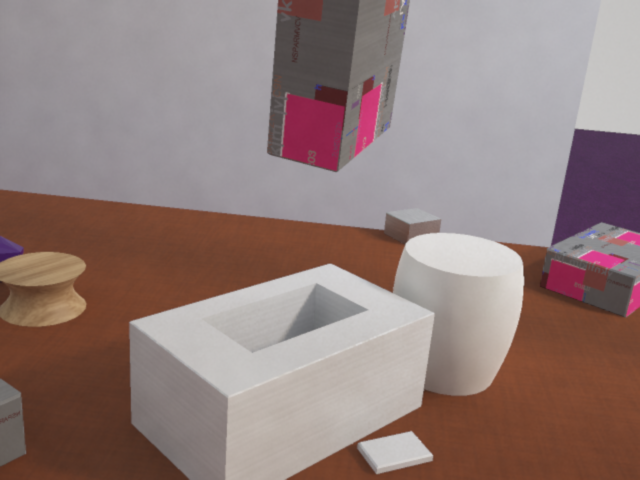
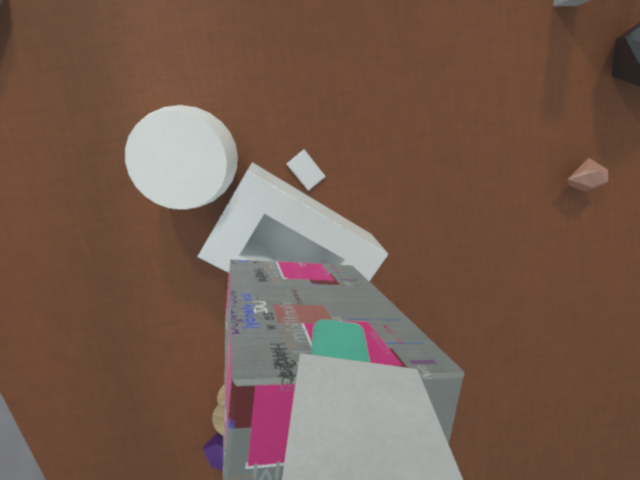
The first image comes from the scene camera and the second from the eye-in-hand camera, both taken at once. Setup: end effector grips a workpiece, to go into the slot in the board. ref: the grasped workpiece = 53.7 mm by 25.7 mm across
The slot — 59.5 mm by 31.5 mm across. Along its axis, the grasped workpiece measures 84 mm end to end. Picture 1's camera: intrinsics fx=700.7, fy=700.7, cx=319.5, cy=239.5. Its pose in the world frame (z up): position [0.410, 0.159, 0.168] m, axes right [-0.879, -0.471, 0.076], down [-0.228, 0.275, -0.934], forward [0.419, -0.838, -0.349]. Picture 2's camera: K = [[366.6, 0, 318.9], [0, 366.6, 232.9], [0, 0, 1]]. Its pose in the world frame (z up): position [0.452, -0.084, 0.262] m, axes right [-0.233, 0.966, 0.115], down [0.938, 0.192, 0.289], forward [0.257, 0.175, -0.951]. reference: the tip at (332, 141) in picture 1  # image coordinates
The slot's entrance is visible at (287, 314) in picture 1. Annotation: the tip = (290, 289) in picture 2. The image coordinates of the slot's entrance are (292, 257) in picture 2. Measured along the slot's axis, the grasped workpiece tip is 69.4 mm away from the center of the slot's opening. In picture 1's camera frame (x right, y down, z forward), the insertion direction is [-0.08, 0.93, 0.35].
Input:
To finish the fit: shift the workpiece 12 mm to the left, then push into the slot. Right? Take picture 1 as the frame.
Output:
Not yet. Tilt the workpiece's tail end 7.7 degrees away from the viewer, pivoting on its tip. Roll it 24.5 degrees clockwise, as seen from its tail end. Then make that move, and push it straight in.
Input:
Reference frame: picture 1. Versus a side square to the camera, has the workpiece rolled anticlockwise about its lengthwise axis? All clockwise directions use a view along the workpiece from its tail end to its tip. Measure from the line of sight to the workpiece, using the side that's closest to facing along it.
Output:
no
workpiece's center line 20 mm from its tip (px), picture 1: (339, 86)
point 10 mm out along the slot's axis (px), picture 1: (289, 290)
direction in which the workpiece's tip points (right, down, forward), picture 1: [-0.10, 0.88, 0.47]
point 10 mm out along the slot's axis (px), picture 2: (293, 263)
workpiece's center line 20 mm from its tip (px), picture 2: (298, 308)
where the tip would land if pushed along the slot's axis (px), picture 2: (286, 241)
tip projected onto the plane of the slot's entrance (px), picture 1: (318, 314)
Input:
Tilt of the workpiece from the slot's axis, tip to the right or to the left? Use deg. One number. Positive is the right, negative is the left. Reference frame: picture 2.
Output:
-7.3
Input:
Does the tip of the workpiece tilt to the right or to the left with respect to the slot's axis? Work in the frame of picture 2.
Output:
left
